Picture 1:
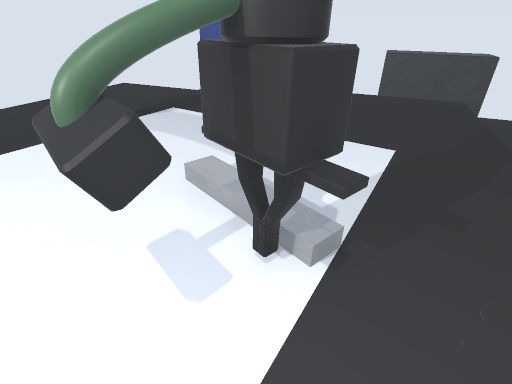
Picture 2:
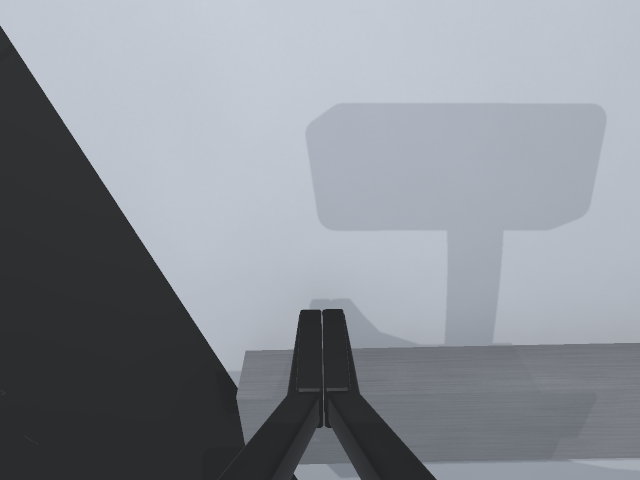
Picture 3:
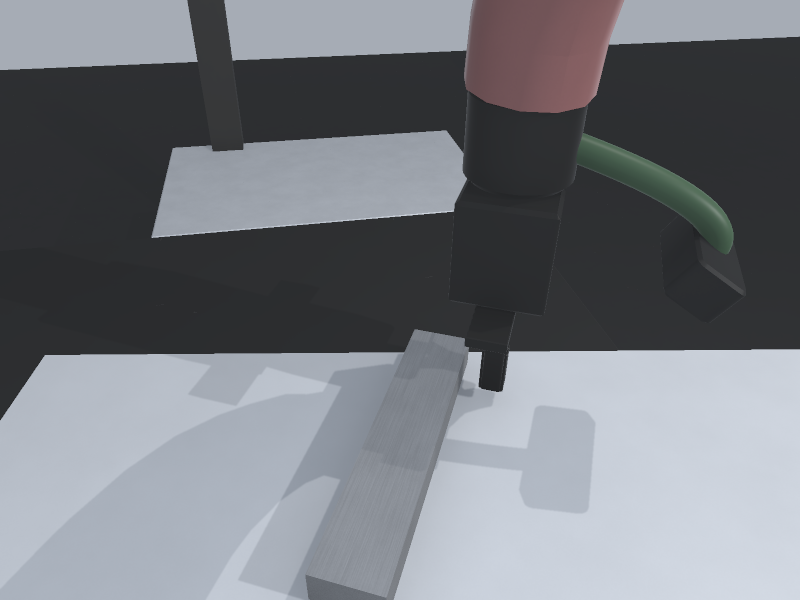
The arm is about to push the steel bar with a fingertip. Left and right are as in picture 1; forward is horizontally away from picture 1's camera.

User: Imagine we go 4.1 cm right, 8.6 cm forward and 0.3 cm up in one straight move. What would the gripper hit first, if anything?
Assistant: The steel bar
